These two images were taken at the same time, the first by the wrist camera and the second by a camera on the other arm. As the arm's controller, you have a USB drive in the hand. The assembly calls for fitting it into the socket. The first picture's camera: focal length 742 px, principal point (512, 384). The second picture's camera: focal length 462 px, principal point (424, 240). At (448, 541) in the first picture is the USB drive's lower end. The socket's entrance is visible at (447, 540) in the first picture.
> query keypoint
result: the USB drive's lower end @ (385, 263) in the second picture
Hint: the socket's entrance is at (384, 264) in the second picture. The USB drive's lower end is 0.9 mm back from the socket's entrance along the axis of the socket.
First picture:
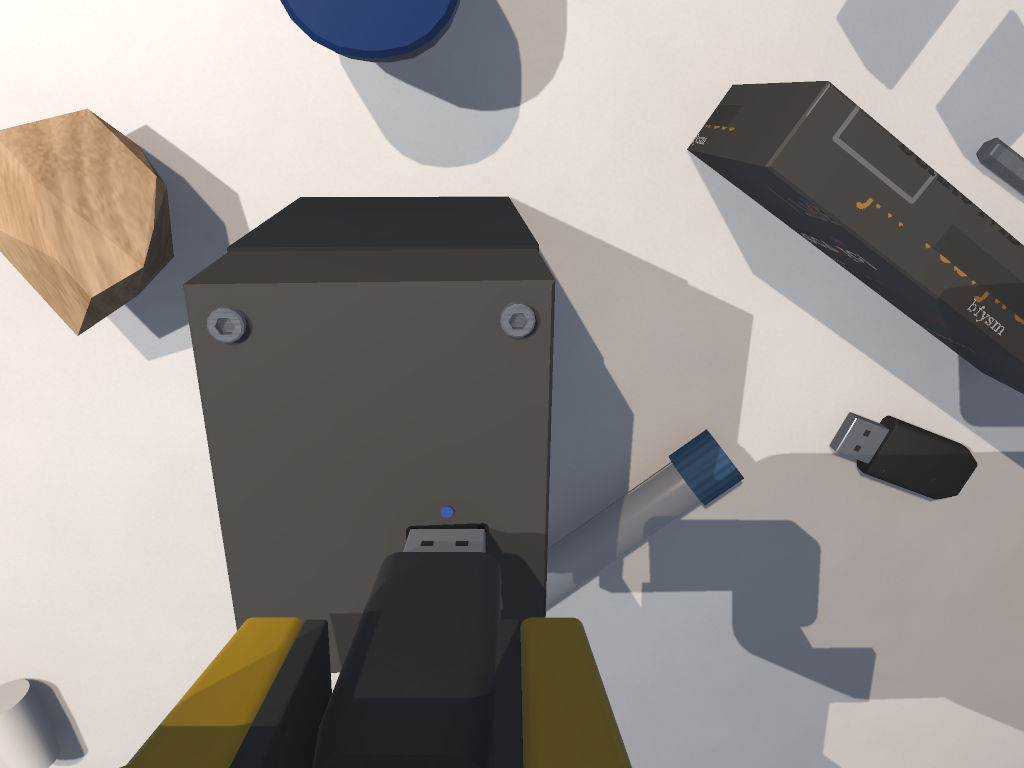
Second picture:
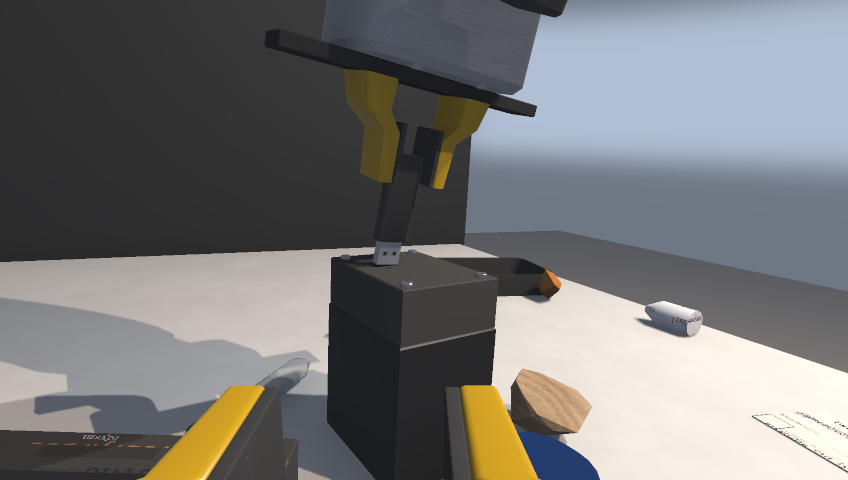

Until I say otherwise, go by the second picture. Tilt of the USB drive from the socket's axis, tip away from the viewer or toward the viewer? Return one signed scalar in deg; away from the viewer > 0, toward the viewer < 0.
5

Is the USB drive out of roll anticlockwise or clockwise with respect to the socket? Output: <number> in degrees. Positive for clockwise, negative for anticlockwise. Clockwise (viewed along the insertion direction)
0

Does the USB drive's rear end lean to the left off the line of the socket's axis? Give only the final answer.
no

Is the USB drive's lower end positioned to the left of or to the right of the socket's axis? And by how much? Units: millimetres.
right, 0.2 mm
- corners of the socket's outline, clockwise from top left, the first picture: (407, 527), (487, 524), (487, 552), (409, 555)
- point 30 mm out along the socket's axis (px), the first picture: (448, 674)
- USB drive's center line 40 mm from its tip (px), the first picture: (416, 697)
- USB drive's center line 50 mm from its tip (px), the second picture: (405, 161)
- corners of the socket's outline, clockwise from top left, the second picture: (370, 264), (393, 262), (398, 265), (375, 267)
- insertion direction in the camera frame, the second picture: [-0.05, 0.99, 0.16]
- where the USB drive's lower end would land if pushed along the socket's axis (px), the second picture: (385, 265)
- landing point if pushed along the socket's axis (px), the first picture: (447, 538)
